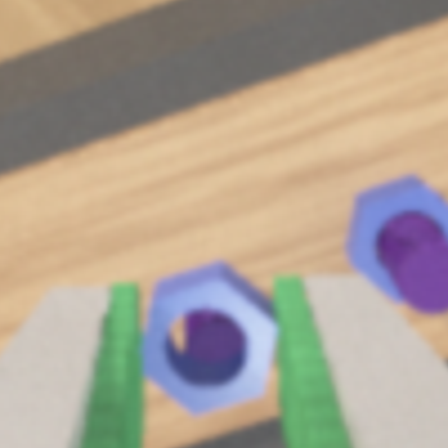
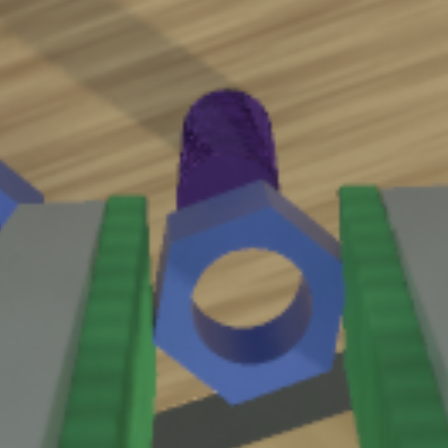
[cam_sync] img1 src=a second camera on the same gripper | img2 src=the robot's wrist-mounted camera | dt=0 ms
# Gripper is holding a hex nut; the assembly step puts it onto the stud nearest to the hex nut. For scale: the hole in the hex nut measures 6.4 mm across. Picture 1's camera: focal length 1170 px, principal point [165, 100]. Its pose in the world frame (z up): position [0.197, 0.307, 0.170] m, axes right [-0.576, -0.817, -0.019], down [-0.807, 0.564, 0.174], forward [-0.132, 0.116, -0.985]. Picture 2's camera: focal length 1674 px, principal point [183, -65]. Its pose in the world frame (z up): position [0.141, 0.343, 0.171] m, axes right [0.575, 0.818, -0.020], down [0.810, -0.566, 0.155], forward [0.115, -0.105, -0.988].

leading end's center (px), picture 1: [209, 323]
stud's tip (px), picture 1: [219, 353]
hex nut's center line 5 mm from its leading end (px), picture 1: [206, 347]
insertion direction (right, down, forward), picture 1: [0.02, -0.17, 0.98]
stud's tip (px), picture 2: [228, 202]
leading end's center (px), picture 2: [243, 272]
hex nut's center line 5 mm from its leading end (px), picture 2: [251, 306]
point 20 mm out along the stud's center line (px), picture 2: [231, 342]
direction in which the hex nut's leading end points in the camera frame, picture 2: [-0.04, -0.15, 0.99]
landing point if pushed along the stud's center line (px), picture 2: [243, 259]
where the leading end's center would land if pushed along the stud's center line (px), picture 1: [209, 314]
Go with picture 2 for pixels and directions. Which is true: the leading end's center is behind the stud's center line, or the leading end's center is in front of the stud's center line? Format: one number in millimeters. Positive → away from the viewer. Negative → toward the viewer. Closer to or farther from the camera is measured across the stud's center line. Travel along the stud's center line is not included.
3
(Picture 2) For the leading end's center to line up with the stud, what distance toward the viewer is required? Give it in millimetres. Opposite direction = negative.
3
